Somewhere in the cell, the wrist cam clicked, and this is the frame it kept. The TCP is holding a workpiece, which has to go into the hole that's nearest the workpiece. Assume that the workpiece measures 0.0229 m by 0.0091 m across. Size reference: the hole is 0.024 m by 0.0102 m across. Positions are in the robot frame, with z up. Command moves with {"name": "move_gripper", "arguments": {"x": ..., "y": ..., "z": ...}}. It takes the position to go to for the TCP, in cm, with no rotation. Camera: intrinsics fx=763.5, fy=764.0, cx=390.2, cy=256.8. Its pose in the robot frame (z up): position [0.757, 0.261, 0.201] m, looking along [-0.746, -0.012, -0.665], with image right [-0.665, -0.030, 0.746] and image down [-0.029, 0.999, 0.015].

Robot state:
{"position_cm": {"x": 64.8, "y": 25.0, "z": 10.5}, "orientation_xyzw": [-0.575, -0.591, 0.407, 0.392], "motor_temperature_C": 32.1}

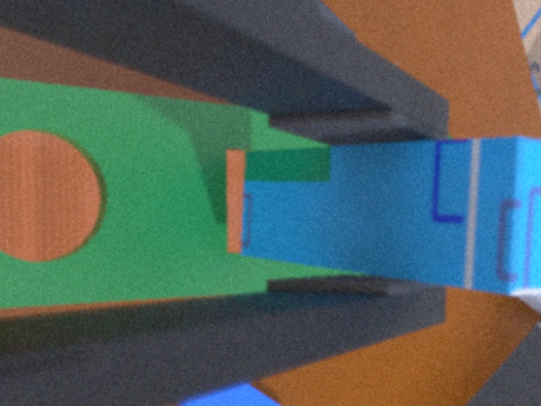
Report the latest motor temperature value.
32.1 C
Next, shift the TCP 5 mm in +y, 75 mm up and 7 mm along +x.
{"name": "move_gripper", "arguments": {"x": 65.5, "y": 25.5, "z": 18.0}}
